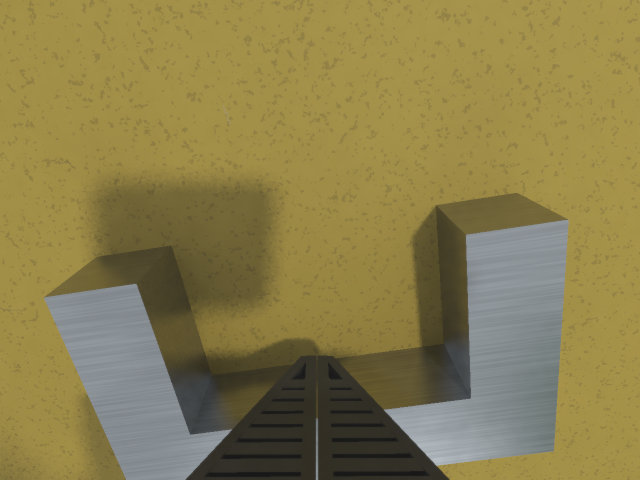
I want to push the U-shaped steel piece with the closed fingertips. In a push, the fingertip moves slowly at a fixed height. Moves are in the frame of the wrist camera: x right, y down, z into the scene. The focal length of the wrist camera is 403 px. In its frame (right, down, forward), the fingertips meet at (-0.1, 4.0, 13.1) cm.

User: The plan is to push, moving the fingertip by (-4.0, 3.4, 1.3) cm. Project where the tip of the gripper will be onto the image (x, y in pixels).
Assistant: (204, 447)

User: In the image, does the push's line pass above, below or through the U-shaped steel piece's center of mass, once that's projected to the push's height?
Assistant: Above it

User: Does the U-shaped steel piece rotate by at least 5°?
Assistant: Yes.

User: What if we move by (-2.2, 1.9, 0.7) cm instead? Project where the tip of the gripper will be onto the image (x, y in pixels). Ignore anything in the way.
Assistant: (252, 413)

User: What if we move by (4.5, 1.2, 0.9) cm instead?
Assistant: (446, 388)
